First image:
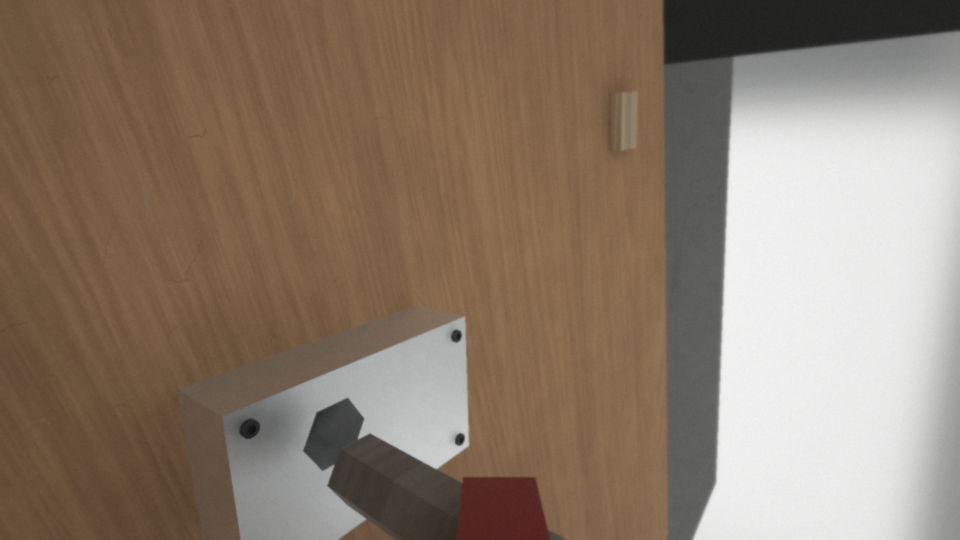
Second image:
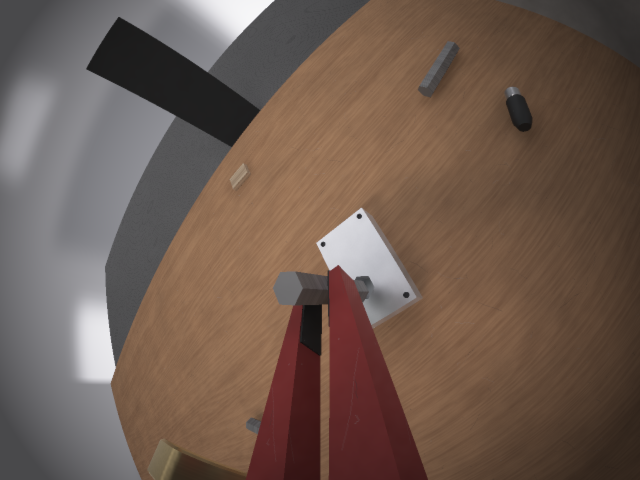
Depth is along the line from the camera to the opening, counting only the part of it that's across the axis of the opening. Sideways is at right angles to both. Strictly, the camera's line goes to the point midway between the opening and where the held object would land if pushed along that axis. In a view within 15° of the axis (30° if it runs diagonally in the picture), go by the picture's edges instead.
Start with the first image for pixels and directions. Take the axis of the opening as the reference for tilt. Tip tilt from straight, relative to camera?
2° away from the camera.
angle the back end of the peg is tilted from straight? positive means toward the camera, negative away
+2°
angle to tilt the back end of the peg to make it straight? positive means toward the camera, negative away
-2°
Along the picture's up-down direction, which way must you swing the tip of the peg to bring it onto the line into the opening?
Downward
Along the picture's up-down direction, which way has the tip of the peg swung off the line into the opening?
Upward
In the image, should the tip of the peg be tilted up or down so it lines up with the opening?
down
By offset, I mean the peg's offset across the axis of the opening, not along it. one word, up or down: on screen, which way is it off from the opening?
down
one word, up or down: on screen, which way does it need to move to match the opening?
up
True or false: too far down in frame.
True
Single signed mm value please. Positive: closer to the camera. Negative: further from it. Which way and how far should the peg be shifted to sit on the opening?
-3
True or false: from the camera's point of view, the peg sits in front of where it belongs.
True
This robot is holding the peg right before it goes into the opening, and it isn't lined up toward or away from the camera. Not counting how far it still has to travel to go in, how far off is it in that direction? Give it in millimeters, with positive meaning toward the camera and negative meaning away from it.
+3 mm
